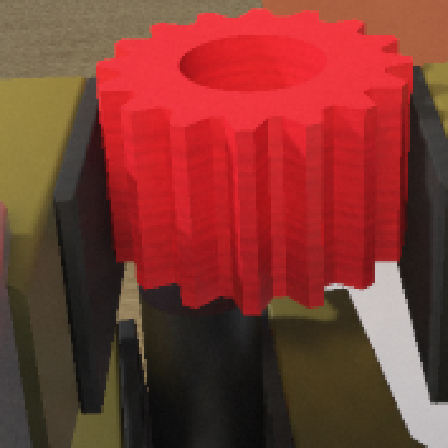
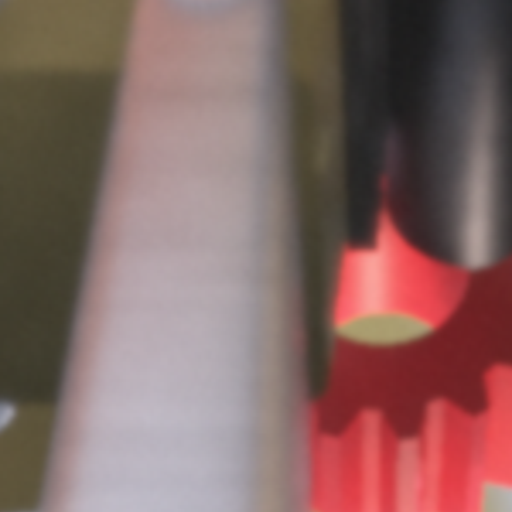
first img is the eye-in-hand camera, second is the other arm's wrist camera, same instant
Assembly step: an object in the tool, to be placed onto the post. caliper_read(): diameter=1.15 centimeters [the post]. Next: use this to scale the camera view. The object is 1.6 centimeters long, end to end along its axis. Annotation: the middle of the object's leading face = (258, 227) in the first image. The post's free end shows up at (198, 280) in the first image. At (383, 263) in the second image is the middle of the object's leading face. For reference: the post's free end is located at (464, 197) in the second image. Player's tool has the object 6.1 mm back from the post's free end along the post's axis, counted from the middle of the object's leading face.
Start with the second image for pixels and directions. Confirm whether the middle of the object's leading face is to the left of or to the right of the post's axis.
Left
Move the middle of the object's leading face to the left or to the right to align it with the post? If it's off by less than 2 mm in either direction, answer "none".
Right
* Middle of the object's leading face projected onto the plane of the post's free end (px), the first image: (260, 283)
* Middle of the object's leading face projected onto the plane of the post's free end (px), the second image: (384, 212)
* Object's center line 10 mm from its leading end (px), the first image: (255, 128)
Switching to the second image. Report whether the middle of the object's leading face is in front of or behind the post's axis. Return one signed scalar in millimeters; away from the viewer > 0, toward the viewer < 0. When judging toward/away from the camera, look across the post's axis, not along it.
-1.5
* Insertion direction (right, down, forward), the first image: [0.04, 0.91, 0.40]
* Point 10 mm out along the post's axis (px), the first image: (192, 188)
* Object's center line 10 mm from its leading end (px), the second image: (382, 339)
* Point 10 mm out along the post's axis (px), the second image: (459, 278)
